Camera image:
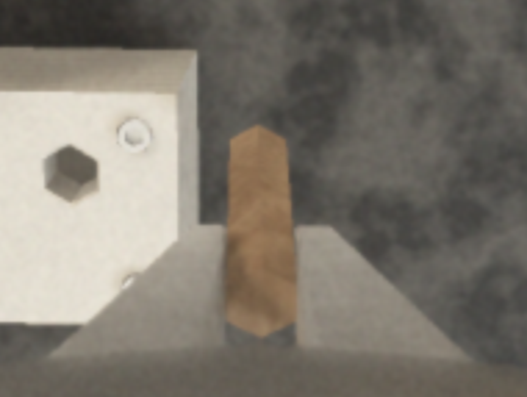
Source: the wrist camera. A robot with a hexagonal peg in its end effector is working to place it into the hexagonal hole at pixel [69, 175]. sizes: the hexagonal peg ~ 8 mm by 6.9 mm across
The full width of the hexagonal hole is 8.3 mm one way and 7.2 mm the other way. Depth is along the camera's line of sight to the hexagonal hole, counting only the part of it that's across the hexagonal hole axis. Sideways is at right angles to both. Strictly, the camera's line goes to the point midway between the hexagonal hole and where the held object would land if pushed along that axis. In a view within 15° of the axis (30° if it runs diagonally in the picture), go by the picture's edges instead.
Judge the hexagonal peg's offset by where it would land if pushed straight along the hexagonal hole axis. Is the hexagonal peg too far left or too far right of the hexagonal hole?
right
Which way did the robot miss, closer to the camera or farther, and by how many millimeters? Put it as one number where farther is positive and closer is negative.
-15 mm
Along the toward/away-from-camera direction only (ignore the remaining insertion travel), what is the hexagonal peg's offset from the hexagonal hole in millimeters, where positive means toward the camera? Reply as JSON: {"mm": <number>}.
{"mm": 15}
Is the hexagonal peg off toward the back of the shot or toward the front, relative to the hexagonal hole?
Toward the front
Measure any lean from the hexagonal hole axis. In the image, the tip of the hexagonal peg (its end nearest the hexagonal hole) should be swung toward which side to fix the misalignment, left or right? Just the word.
right
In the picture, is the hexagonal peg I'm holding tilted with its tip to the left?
Yes
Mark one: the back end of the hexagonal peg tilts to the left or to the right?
right
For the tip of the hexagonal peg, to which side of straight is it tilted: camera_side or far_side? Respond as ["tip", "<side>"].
["tip", "camera_side"]
